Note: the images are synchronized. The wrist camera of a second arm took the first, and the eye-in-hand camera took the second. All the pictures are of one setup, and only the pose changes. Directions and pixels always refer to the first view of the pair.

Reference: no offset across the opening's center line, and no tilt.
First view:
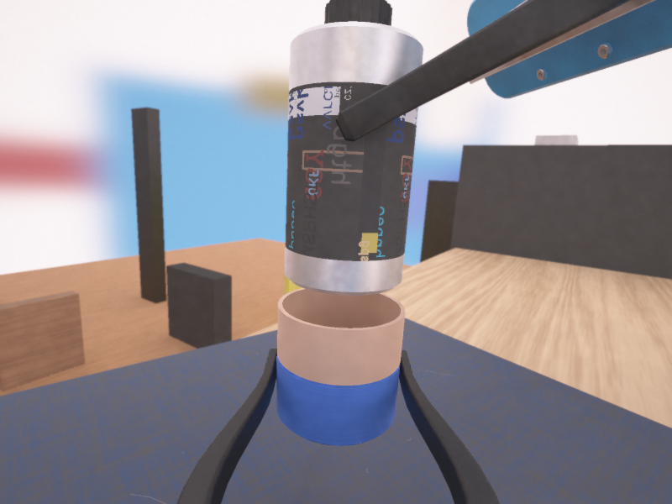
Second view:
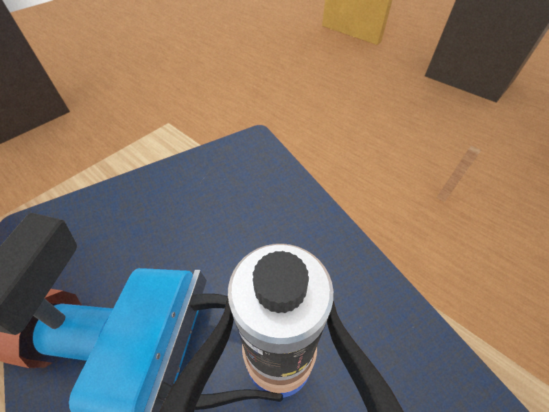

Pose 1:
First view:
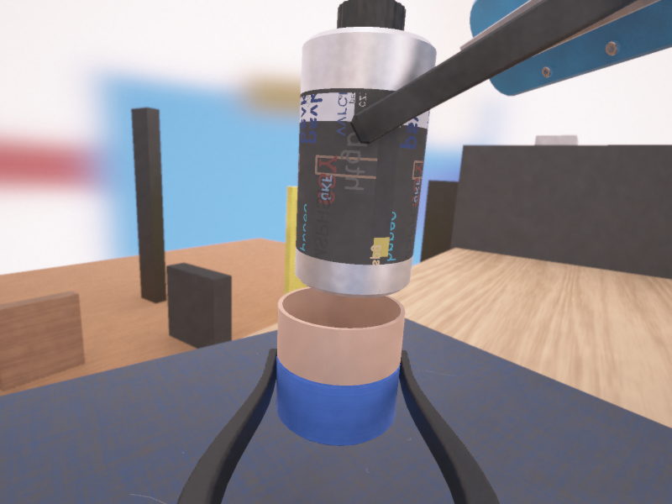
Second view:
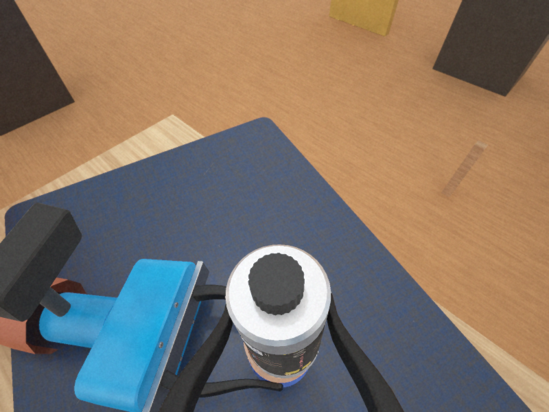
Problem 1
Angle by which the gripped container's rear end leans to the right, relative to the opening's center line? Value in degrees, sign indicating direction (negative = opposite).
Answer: +1

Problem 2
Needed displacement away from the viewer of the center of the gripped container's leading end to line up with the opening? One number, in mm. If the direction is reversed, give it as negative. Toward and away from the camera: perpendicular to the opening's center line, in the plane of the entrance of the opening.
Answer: -3.3

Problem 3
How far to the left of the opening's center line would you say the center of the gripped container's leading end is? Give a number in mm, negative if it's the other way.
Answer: -3.8

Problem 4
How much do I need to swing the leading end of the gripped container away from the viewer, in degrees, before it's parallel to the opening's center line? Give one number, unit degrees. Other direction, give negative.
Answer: -3

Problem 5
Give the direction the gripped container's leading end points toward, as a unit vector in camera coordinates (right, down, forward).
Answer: [-0.05, 0.96, 0.27]

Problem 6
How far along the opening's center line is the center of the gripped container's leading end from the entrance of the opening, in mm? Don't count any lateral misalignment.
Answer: 11.1 mm
